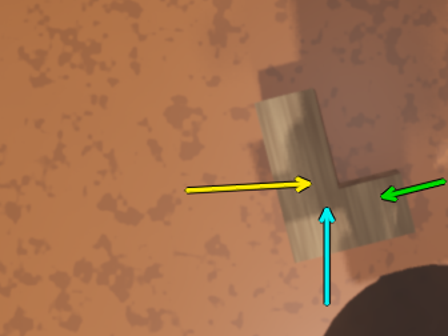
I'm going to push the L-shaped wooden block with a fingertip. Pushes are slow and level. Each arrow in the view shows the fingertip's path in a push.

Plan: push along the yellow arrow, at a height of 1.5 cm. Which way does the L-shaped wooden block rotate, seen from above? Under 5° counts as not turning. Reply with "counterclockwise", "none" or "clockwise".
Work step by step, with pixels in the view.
The push goes from (187, 190) to (308, 183).
In the view, it goes mostly right.
The center of mass is at (325, 182).
The push's line passes through the center of mass.
Pushing right, through the center of mass, slides it with almost no turn.
Answer: none
